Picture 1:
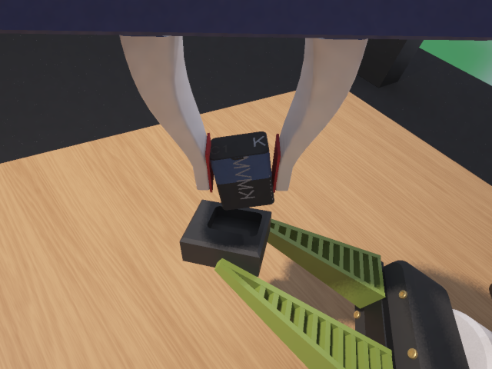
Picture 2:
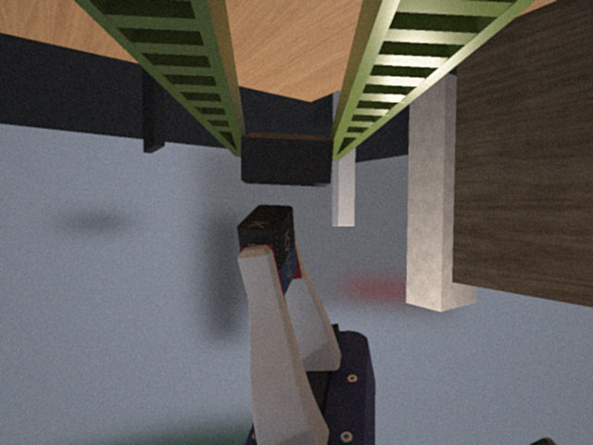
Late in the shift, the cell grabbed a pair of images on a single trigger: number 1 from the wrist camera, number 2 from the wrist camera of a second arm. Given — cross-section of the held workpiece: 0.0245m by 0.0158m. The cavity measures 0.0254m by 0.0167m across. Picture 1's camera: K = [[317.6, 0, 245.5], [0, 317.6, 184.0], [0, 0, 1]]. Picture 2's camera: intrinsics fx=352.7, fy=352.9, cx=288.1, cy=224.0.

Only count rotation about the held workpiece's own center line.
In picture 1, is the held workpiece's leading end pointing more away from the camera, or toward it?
Away
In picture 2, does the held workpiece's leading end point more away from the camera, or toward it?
Toward
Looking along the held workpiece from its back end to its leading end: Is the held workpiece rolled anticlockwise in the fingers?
Yes
